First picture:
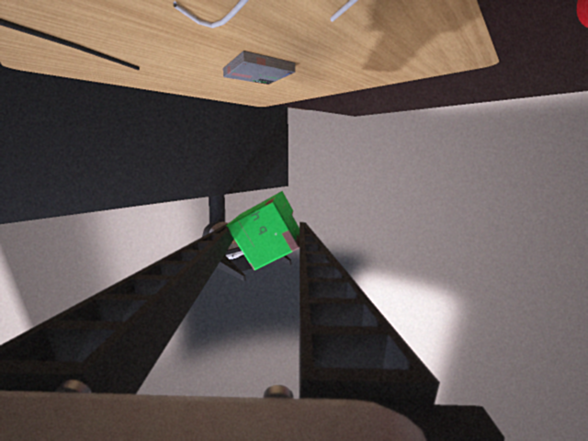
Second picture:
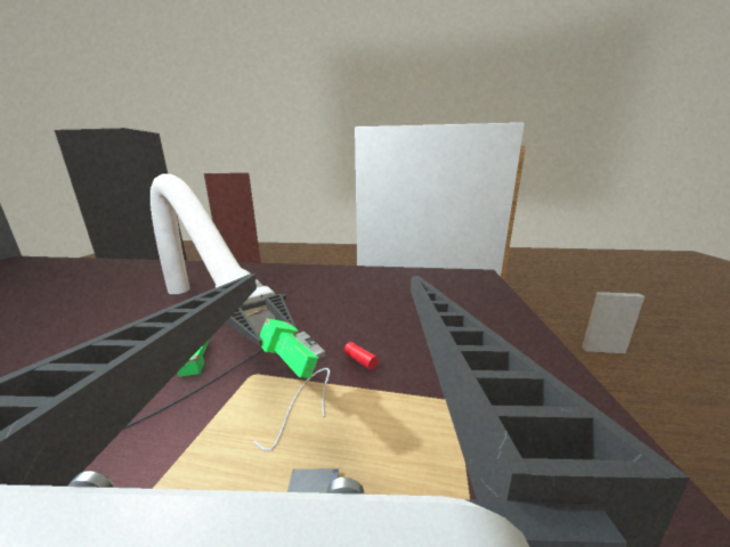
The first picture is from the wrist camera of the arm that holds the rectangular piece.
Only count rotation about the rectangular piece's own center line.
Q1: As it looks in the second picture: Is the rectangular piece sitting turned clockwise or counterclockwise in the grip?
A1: clockwise
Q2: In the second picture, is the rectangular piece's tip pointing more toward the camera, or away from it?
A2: toward
